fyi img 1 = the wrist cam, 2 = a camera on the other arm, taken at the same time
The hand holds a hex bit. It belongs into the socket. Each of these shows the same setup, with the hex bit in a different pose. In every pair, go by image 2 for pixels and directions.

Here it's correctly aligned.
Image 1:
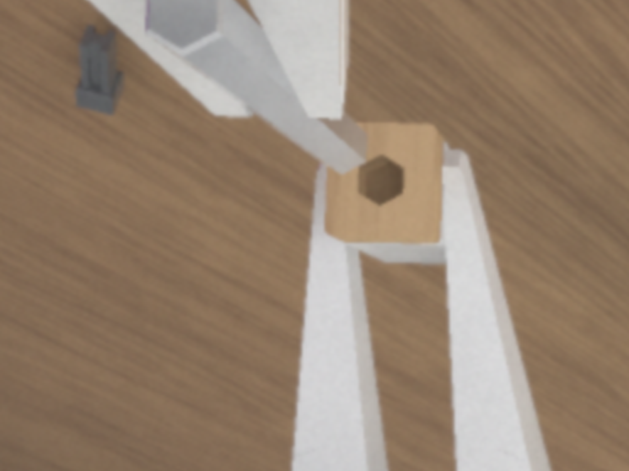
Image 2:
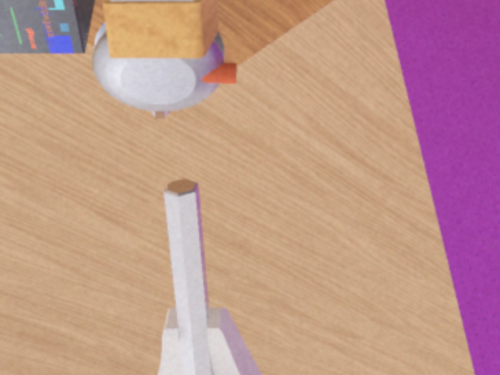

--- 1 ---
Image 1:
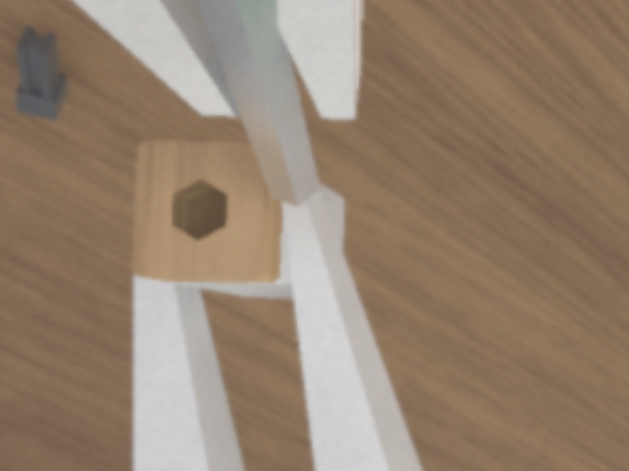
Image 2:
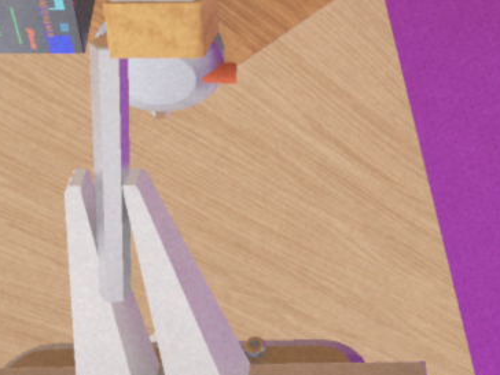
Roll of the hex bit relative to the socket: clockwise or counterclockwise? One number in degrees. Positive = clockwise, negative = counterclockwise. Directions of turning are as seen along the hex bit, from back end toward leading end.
-15

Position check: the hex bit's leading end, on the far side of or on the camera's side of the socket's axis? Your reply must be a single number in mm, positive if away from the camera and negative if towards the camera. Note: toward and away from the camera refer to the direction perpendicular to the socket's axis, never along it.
5.4

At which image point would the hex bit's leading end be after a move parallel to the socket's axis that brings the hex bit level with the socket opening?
(108, 36)

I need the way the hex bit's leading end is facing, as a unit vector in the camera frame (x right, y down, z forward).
[0.14, -0.87, -0.48]

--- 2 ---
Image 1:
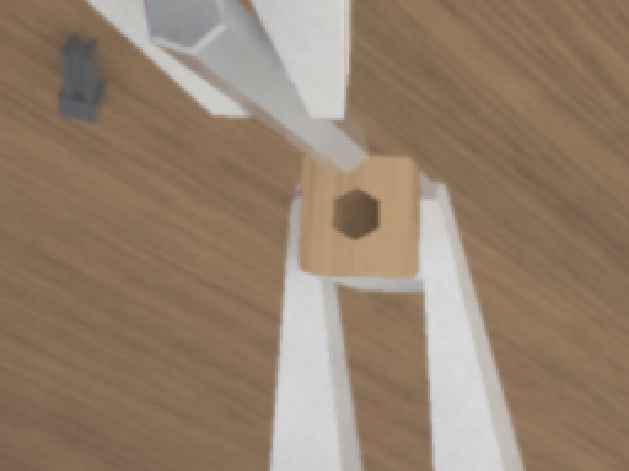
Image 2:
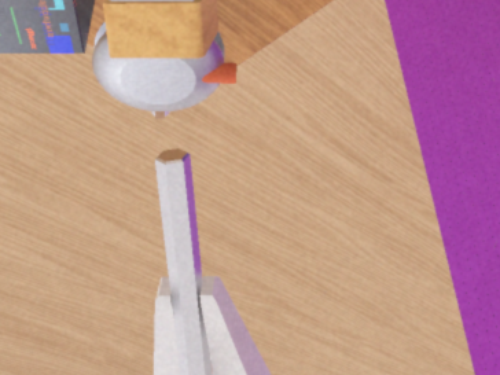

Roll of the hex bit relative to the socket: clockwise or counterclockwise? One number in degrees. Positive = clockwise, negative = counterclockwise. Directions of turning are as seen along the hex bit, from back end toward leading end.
-12

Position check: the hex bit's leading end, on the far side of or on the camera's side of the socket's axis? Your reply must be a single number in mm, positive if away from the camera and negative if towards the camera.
4.8

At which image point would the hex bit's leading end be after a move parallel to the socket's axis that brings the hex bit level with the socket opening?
(160, 33)

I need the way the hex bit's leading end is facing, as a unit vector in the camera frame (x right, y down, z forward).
[0.00, -0.93, -0.36]

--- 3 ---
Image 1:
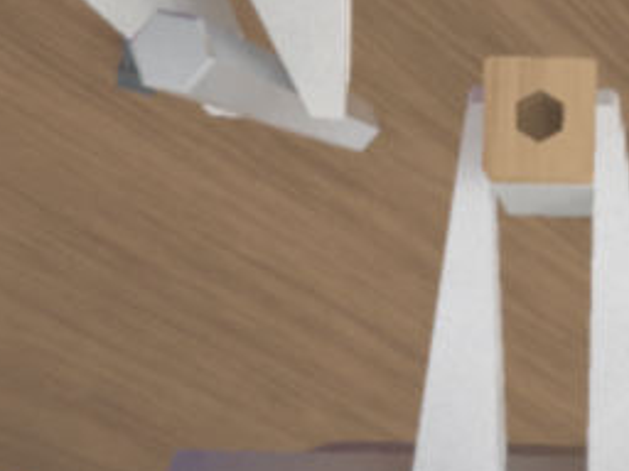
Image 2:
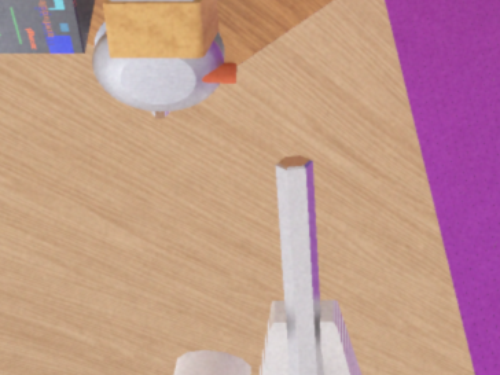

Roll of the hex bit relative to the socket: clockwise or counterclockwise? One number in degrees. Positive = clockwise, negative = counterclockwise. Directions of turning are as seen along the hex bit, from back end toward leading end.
-20

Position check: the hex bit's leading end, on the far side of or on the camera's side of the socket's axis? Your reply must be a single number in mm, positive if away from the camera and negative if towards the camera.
-7.3

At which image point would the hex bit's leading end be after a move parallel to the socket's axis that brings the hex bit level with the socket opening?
(290, 52)

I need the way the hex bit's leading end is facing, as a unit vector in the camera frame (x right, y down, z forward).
[-0.03, -0.96, -0.27]

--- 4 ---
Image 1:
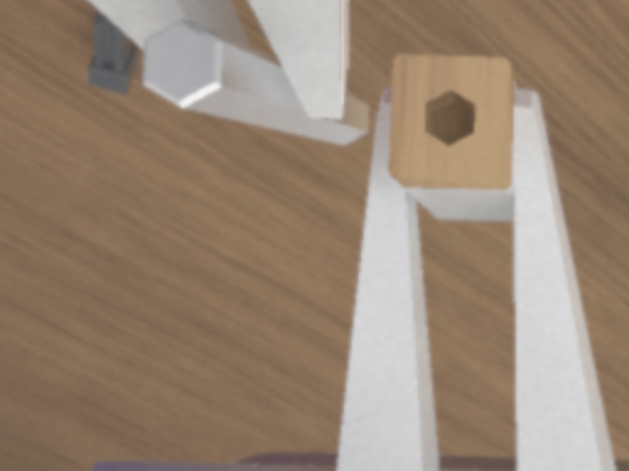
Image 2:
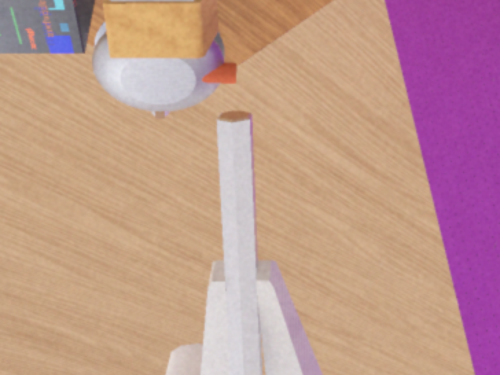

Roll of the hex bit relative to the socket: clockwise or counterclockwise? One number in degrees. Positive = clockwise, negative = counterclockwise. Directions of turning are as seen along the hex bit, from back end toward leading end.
0

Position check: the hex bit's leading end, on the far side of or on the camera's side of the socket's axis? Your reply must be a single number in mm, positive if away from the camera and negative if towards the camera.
-4.1

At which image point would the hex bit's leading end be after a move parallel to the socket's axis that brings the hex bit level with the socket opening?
(230, 47)

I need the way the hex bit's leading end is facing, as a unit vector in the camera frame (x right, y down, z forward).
[0.00, -0.97, -0.24]

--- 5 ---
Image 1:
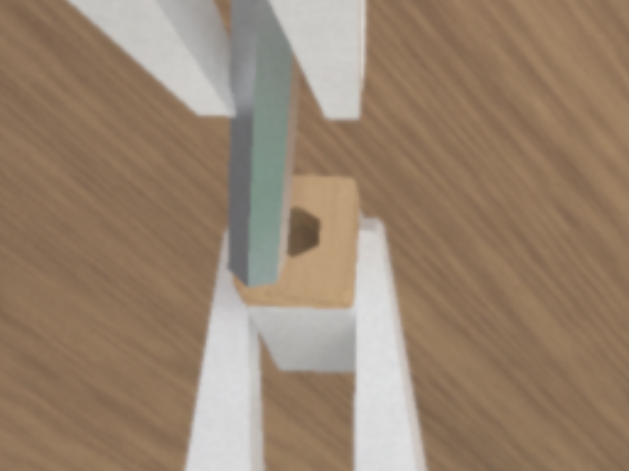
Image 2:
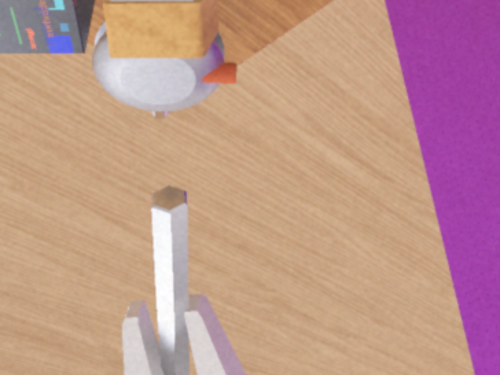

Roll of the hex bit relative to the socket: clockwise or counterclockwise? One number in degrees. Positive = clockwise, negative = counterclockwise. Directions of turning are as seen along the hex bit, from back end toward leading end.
13

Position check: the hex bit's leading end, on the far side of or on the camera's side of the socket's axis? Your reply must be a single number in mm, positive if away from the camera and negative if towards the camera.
-9.9

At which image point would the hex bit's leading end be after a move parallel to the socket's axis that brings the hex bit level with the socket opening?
(155, 67)

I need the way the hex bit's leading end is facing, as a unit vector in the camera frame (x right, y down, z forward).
[0.13, -0.79, -0.60]
